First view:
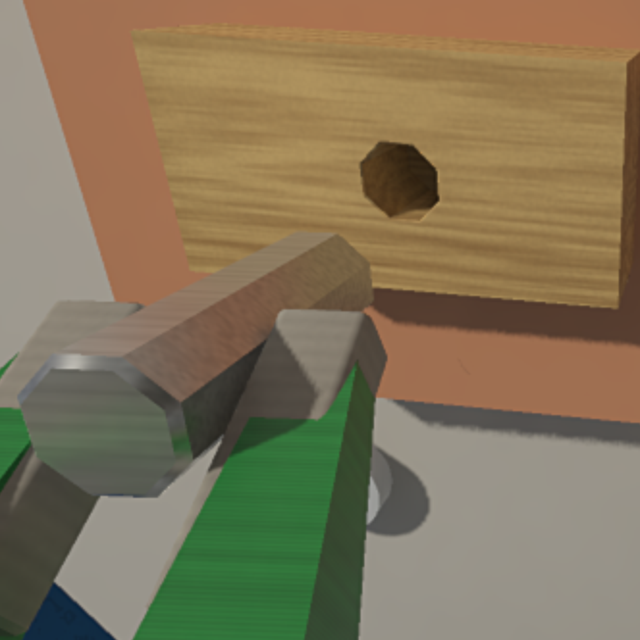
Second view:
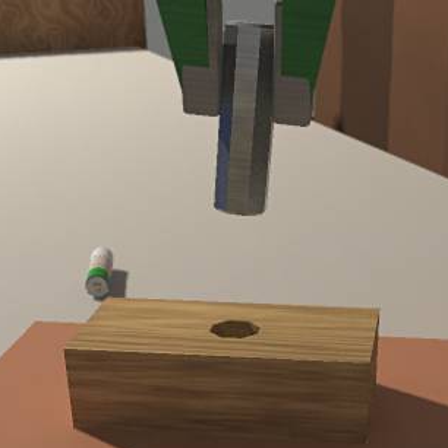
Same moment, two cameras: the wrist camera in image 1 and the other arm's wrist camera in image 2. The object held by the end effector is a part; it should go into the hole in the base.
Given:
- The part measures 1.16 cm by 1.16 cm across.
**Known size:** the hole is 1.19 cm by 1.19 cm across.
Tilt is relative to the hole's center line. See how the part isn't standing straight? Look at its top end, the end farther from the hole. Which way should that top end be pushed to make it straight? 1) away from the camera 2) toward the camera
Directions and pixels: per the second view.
2

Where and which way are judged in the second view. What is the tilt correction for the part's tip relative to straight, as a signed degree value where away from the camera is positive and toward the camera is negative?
+4°

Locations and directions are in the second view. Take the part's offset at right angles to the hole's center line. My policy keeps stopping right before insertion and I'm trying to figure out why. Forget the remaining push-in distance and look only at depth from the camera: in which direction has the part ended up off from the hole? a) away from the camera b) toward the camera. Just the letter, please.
b

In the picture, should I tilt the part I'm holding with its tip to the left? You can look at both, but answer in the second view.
No

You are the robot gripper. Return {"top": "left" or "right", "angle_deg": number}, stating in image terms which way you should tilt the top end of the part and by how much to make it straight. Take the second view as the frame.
{"top": "left", "angle_deg": 6}
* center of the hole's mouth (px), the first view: (400,182)
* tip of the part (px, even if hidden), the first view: (326,278)
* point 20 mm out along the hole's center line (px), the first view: (338,221)
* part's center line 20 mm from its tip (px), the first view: (238,338)
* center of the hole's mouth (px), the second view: (235,328)
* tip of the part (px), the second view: (240,211)
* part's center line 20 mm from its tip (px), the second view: (247,117)
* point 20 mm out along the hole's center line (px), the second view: (233,248)
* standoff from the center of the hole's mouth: 29.8 mm
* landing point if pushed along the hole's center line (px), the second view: (243,335)
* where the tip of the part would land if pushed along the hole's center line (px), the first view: (419,209)
